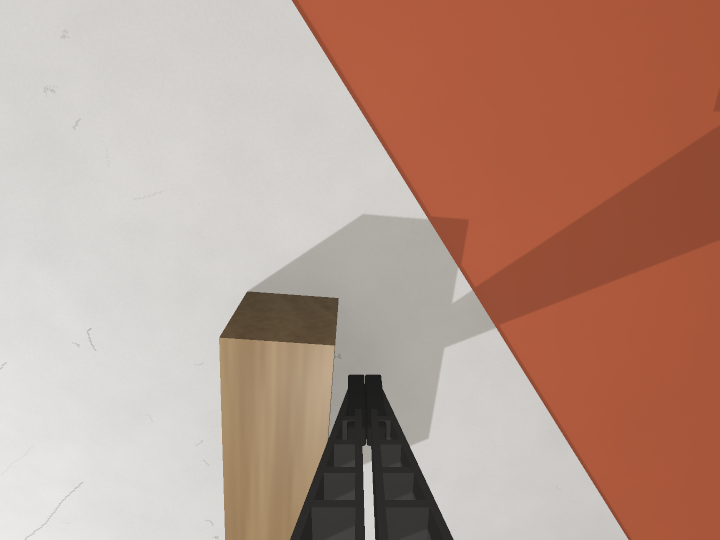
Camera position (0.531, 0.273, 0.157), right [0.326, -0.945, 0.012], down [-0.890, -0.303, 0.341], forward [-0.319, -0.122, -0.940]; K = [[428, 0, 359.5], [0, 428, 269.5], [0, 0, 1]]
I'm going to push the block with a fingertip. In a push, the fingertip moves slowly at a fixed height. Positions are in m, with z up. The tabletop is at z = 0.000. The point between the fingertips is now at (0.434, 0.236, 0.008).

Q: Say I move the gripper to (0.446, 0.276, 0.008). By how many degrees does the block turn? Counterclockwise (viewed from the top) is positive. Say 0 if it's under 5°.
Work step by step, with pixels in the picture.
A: The push goes from (364, 382) to (276, 330).
In the picture, it goes mostly left.
The center of mass is at (282, 423). Projected to the push's height, it's at (287, 405).
The push's line passes above the center of mass.
Pushing left, above the center of mass, turns it counterclockwise.
Answer: 33

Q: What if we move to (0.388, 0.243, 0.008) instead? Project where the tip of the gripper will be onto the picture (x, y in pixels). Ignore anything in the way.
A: (315, 461)

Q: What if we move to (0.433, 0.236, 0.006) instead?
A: (363, 382)

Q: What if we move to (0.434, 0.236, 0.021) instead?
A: (365, 402)

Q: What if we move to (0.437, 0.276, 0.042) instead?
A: (251, 403)

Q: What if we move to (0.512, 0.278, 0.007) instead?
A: (322, 164)
